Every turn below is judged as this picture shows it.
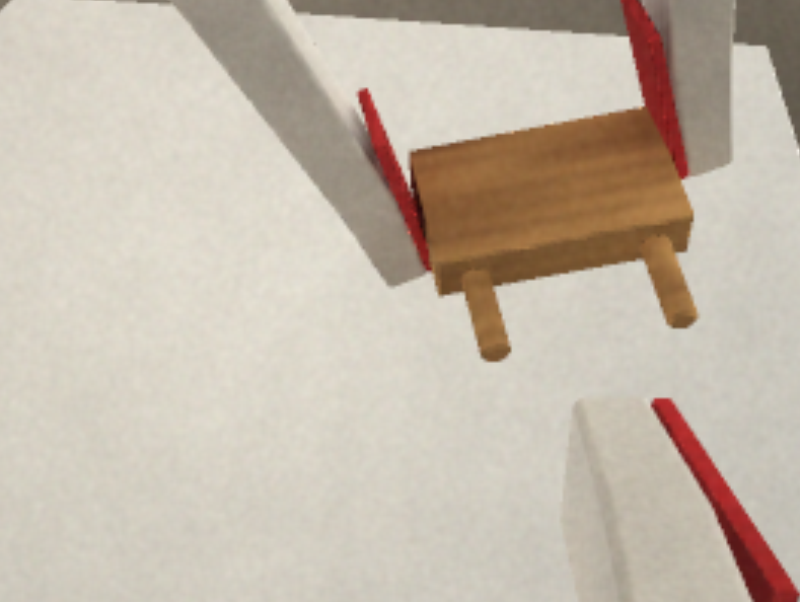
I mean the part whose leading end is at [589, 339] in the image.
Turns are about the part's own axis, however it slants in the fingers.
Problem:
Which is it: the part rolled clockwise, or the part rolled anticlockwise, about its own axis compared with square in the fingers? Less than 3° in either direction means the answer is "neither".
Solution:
clockwise
